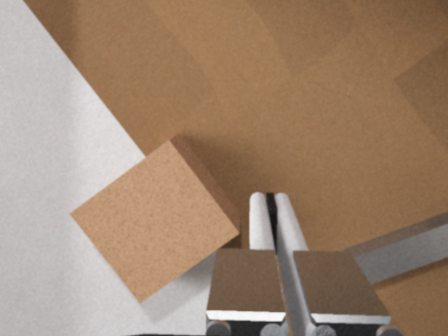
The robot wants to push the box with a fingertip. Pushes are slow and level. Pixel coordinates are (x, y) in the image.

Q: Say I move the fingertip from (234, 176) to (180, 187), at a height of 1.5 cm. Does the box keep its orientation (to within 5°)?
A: No.
